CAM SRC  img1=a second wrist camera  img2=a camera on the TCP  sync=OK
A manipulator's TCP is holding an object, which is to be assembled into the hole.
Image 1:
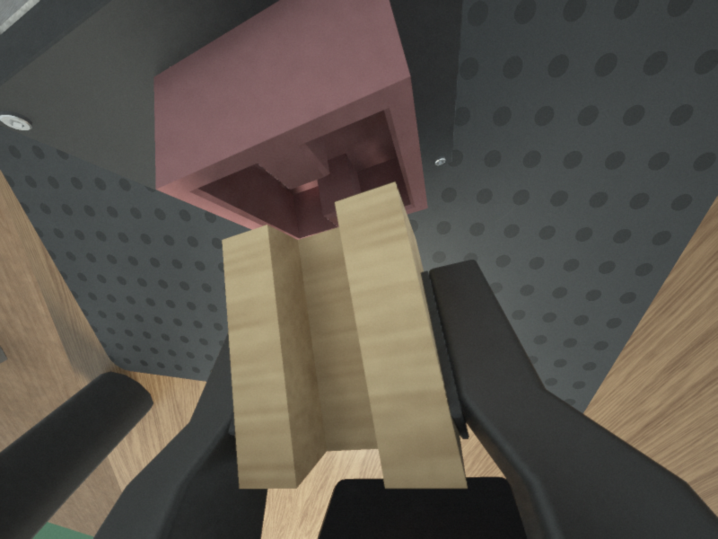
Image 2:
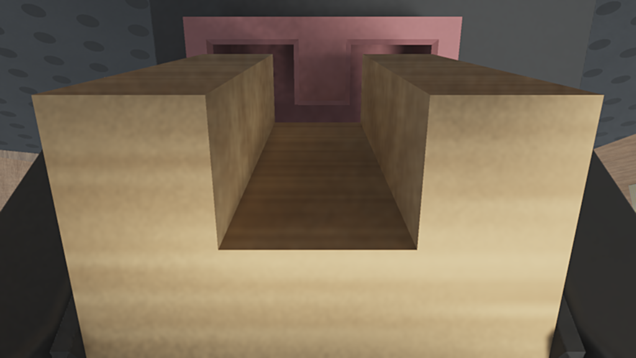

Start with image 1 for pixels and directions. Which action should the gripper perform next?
It's lined up and straight, so guide it straight in.
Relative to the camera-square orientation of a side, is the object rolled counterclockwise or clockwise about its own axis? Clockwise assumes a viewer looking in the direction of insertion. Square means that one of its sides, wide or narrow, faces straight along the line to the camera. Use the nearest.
Counterclockwise
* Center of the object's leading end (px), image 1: x=337, y=239
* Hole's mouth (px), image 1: x=326, y=201
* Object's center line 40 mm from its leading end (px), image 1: x=365, y=401
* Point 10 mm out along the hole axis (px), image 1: x=332, y=235
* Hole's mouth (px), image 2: x=322, y=151
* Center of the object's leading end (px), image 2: x=317, y=163
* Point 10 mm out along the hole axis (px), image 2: x=322, y=166
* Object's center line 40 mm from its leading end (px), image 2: x=317, y=287
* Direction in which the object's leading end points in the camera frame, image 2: [0.00, -0.33, 0.95]
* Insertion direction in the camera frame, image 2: [0.00, -0.32, 0.95]
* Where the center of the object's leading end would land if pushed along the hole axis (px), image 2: x=317, y=147
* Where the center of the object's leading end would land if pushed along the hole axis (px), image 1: x=330, y=201
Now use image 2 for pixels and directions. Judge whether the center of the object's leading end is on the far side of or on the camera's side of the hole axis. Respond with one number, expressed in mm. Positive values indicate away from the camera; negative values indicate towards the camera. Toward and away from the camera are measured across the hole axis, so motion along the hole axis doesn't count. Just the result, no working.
-0.9
